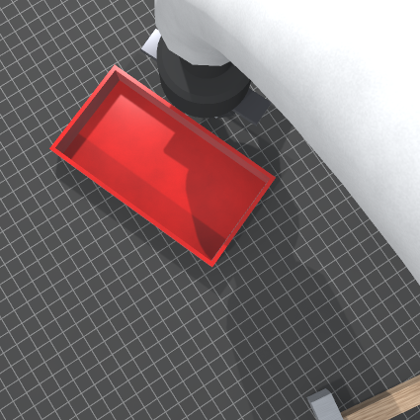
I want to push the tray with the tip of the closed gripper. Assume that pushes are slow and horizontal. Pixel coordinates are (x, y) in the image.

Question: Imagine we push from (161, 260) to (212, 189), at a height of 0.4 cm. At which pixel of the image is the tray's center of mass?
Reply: (163, 167)

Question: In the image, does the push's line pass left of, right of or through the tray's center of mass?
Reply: Right of it

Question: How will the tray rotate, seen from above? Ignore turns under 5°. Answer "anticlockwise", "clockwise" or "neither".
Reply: anticlockwise
